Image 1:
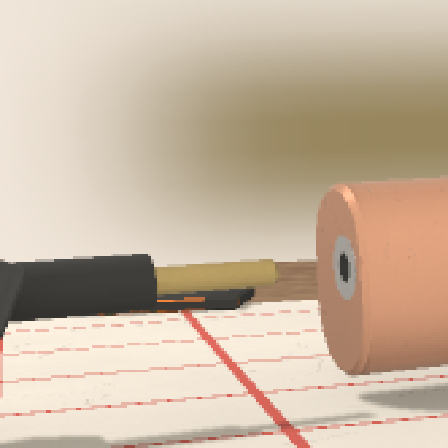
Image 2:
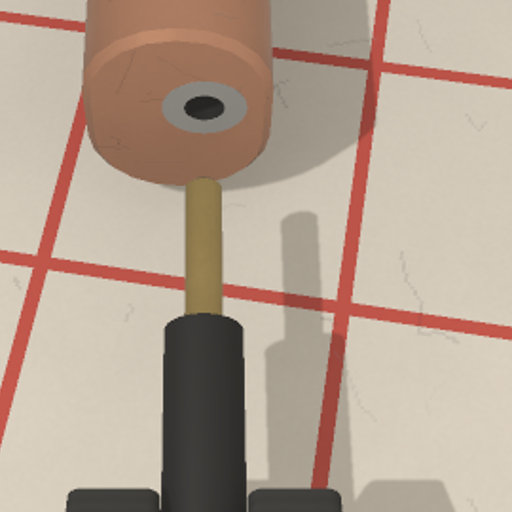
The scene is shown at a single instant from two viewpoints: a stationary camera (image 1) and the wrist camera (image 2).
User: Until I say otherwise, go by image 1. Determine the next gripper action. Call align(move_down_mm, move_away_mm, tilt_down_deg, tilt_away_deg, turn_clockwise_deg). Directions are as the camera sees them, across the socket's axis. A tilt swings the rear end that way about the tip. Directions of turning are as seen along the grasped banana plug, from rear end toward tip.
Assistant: align(0.1, -0.1, 0, 0, 0)
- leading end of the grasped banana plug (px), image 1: (275, 272)
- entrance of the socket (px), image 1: (344, 267)
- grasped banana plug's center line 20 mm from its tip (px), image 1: (134, 283)
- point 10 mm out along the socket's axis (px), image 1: (278, 272)
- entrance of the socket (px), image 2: (204, 107)
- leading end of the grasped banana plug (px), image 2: (203, 183)
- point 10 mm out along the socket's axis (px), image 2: (204, 181)
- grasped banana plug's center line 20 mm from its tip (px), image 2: (203, 348)
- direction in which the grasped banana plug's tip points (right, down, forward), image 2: [0.00, -0.88, 0.48]
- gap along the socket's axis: 10 mm
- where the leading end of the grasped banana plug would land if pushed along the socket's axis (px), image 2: (203, 107)
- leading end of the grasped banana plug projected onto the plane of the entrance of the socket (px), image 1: (344, 266)
